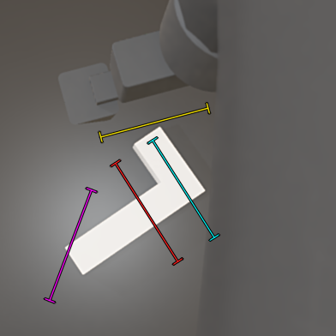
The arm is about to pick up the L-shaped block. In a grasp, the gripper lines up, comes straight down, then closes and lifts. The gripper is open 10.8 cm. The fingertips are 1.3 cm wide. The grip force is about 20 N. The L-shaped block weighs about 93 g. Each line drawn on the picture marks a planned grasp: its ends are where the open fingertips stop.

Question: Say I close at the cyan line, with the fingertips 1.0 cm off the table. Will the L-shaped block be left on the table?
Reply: Yes
